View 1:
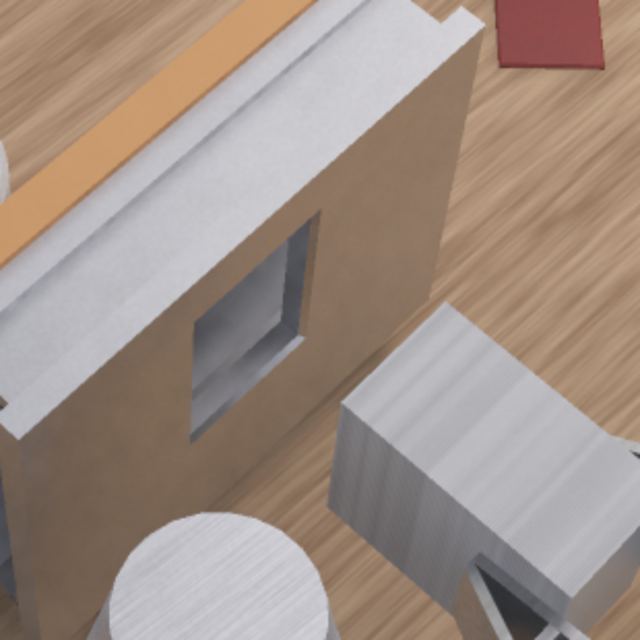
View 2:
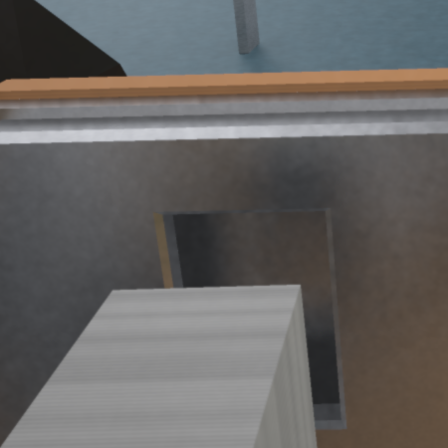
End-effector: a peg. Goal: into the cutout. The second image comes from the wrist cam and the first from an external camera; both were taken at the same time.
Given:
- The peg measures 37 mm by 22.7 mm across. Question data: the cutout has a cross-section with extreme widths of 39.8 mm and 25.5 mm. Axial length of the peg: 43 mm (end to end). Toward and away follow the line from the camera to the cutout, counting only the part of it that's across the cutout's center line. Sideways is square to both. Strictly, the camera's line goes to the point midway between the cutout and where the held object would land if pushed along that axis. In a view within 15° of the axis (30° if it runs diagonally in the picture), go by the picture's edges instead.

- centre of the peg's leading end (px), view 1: (384, 407)
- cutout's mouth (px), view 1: (253, 330)
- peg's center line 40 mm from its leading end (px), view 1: (589, 580)
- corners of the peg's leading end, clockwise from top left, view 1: (341, 402), (445, 301), (422, 411), (326, 506)
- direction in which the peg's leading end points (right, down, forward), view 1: [-0.73, -0.60, 0.33]
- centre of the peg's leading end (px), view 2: (224, 413)
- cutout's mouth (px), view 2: (254, 326)
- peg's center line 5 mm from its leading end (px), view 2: (213, 444)
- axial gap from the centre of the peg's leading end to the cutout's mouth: 24.7 mm
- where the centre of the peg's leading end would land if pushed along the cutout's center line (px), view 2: (266, 299)
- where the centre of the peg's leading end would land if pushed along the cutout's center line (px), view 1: (265, 306)

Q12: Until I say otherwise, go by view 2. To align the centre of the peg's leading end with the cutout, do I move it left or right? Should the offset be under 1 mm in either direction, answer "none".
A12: none

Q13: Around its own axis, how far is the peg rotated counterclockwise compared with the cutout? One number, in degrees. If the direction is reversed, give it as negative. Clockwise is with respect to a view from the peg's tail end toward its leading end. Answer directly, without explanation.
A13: 0.5

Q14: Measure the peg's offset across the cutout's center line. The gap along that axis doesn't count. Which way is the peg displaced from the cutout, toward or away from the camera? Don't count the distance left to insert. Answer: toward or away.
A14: toward

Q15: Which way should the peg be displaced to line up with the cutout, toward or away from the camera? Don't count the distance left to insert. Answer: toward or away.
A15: away

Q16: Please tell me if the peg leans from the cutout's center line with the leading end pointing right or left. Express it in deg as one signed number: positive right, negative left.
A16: -0.2

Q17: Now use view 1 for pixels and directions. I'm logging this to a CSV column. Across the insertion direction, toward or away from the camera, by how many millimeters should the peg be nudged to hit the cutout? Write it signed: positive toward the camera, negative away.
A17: -3.7

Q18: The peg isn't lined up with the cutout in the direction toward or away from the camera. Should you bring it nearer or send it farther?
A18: Farther
